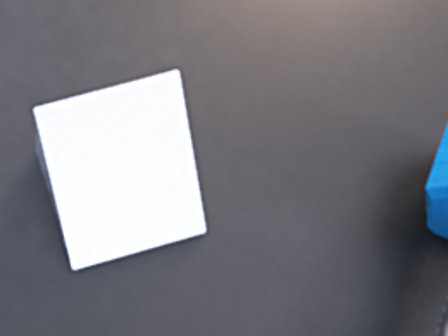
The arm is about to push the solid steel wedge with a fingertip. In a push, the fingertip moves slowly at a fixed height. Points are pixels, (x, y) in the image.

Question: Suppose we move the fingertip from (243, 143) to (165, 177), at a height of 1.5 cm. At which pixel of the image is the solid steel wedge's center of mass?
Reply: (115, 162)

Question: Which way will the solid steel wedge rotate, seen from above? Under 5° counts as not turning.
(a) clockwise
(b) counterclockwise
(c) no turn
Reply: a
